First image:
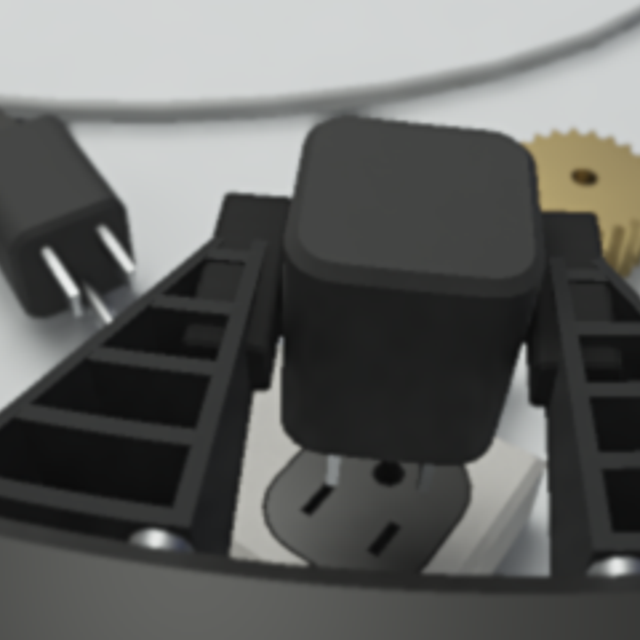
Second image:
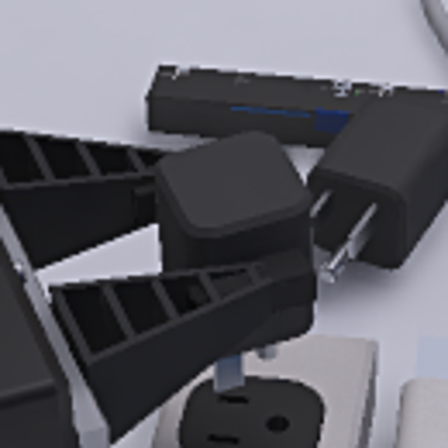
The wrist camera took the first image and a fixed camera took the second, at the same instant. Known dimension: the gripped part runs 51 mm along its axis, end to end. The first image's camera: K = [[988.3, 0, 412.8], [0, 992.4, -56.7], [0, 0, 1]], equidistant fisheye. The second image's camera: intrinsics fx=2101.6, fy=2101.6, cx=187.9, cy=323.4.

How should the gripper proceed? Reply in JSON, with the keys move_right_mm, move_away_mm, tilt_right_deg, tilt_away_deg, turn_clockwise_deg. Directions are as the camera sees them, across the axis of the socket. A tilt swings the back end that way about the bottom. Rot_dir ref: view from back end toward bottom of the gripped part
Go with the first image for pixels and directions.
{"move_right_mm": -1.1, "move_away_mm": 2.1, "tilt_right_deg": -2, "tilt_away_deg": 1, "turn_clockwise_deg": 30}
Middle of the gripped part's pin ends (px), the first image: [380, 442]
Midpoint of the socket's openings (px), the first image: [368, 497]
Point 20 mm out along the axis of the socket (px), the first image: [373, 430]
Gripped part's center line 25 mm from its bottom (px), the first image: [396, 339]
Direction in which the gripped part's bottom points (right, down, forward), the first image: [-0.11, 0.87, 0.48]
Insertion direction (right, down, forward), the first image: [-0.07, 0.88, 0.46]
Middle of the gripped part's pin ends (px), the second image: [241, 361]
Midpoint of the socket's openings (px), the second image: [251, 421]
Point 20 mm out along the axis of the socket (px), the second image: [248, 355]
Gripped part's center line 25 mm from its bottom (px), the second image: [236, 275]
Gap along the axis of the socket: 20 mm
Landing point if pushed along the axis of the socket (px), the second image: [244, 427]
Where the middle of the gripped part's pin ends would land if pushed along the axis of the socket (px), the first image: [374, 508]
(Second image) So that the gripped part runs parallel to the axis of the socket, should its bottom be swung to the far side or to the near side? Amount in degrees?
Near side, 2°
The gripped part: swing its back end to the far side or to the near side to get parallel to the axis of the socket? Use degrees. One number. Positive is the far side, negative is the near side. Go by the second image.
2
